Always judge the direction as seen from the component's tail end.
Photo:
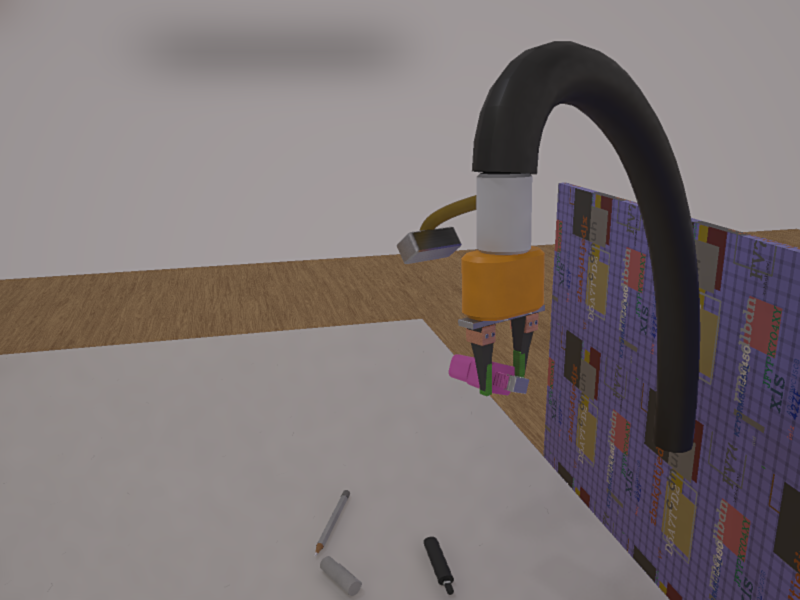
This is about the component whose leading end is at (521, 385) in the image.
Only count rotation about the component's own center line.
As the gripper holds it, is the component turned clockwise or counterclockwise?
counterclockwise
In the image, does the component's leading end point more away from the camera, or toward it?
toward
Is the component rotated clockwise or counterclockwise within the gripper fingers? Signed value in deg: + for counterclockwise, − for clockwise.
20
